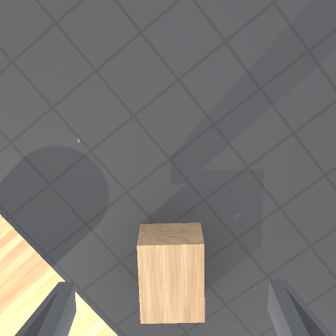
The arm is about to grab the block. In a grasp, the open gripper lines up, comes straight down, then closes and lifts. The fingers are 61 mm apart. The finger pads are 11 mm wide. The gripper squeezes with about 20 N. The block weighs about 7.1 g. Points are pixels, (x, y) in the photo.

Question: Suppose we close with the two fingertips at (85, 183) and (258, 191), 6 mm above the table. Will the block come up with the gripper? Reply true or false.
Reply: false
